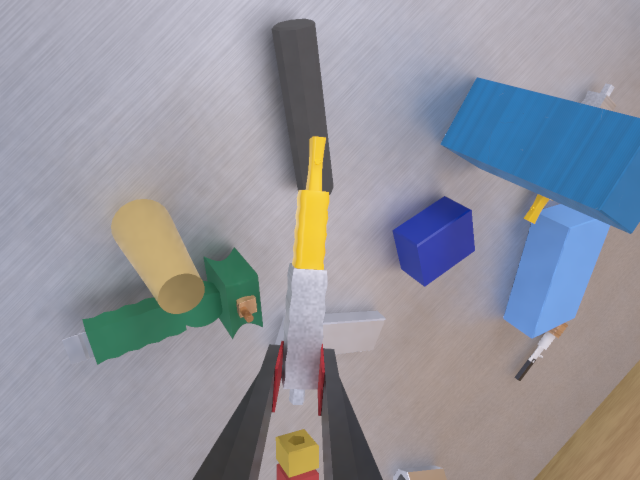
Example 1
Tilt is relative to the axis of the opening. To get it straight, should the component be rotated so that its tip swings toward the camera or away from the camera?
Away from the camera
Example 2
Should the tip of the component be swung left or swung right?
It should be swung right.
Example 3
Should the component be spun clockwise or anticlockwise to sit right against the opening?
anticlockwise
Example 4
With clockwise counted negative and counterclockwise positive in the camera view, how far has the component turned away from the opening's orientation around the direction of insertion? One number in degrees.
-18°
